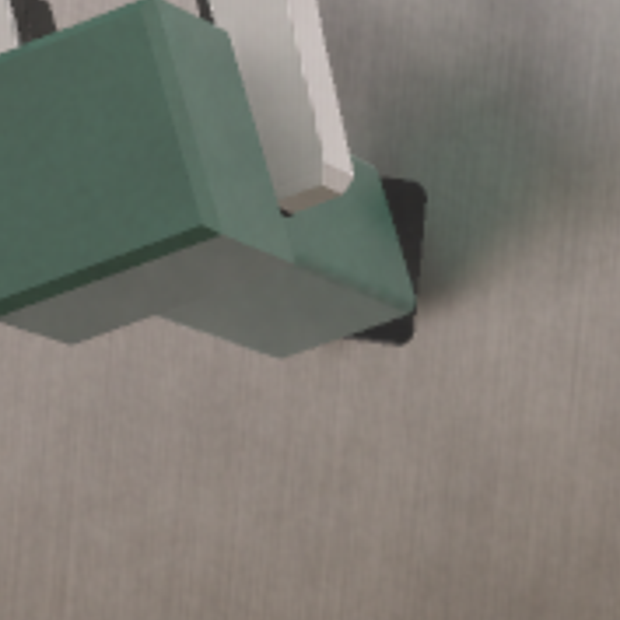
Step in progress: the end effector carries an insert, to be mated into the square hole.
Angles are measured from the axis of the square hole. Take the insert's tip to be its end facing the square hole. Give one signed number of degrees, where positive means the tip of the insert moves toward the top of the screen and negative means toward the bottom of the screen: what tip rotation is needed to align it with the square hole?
12
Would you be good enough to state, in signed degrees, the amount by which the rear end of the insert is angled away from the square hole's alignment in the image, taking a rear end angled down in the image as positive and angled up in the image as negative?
-12°
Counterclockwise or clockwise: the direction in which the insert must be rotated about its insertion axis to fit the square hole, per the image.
clockwise
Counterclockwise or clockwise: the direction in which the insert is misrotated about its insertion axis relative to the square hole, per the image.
counterclockwise
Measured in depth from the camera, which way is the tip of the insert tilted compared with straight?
Away from the camera
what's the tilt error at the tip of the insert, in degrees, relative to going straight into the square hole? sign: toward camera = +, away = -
-4°
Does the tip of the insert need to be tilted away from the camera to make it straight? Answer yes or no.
no
